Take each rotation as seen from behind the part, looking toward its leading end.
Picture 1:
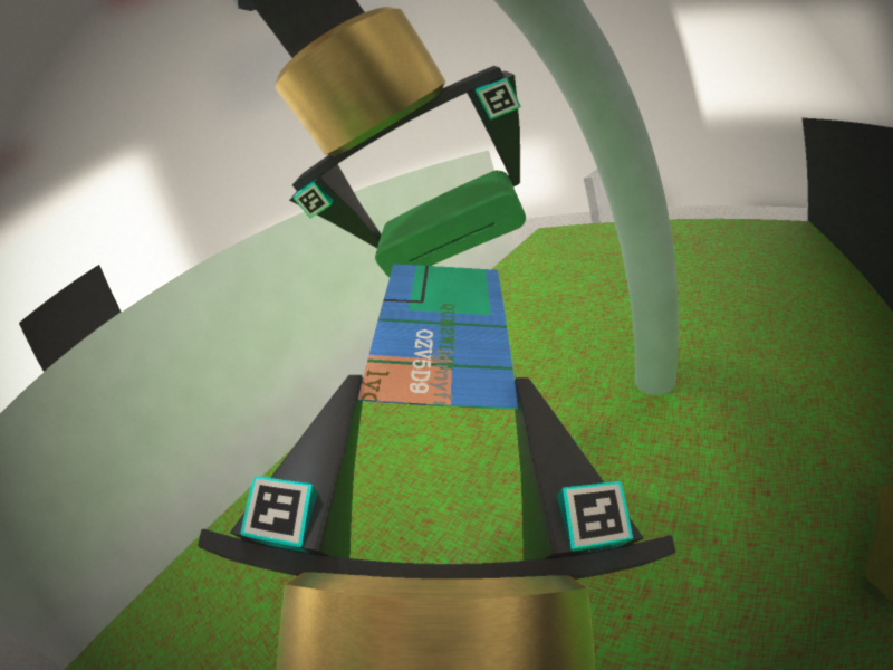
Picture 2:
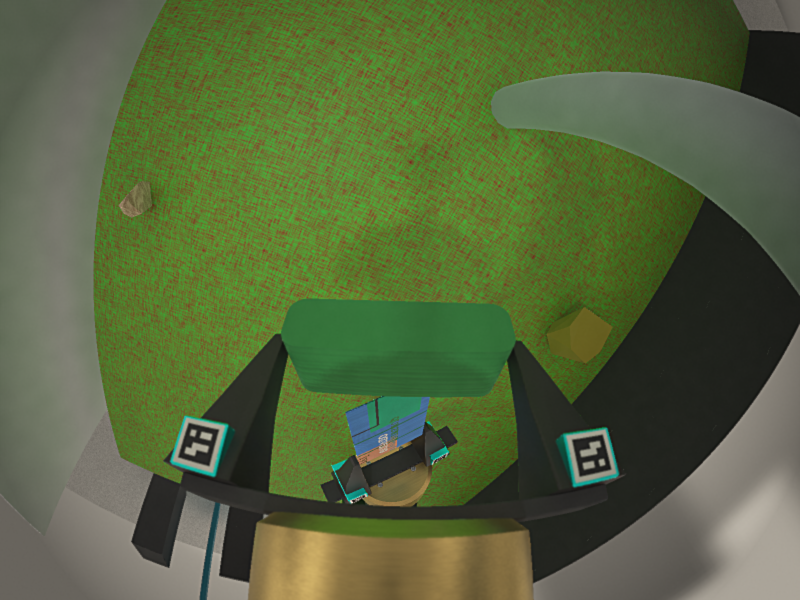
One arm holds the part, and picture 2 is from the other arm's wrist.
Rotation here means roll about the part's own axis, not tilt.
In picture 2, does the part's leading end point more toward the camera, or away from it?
toward

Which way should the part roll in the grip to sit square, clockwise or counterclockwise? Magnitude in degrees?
counterclockwise, 1 deg
